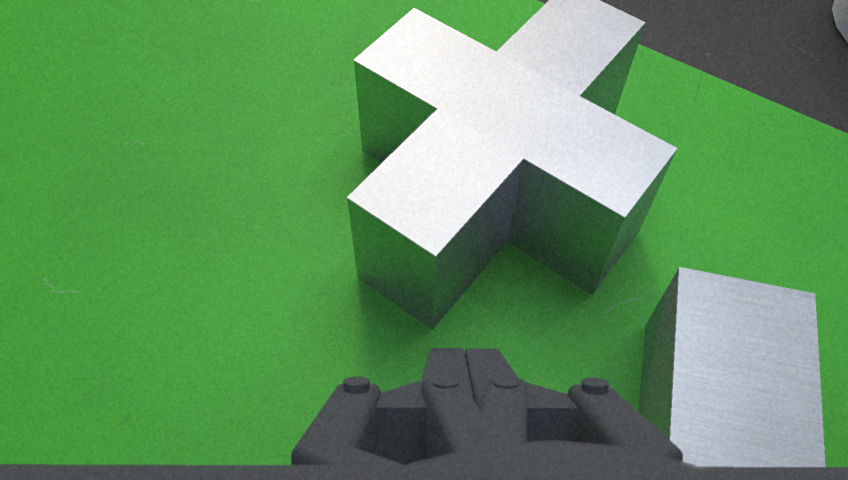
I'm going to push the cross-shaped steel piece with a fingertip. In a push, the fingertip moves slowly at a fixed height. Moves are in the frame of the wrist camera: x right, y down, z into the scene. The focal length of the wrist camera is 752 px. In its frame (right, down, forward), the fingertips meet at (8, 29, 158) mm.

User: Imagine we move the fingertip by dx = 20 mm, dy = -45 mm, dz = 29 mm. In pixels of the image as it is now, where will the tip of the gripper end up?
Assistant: (537, 175)

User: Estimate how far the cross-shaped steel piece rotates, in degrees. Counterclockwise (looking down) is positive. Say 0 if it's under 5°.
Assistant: 10

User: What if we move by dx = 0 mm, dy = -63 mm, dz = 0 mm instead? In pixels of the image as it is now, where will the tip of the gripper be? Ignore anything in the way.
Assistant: (464, 79)

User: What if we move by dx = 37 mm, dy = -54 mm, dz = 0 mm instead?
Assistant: (638, 123)
